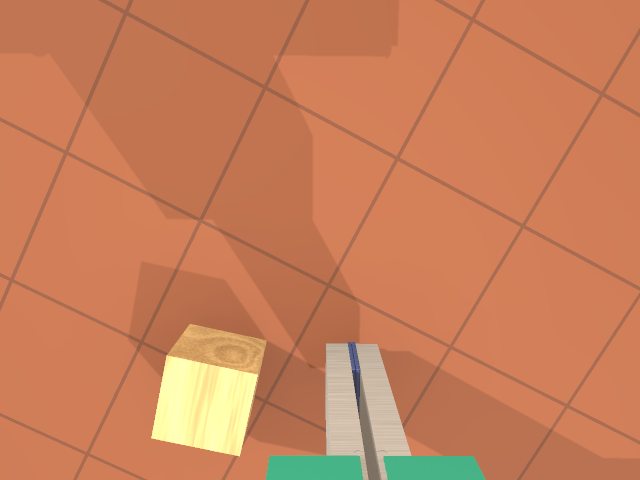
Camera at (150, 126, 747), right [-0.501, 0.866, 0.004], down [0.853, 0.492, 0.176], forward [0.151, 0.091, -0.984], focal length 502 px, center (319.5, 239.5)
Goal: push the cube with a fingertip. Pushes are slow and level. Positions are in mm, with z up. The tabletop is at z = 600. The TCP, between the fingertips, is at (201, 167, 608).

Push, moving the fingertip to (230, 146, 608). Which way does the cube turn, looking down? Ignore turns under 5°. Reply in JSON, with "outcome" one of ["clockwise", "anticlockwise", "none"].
{"outcome": "clockwise"}
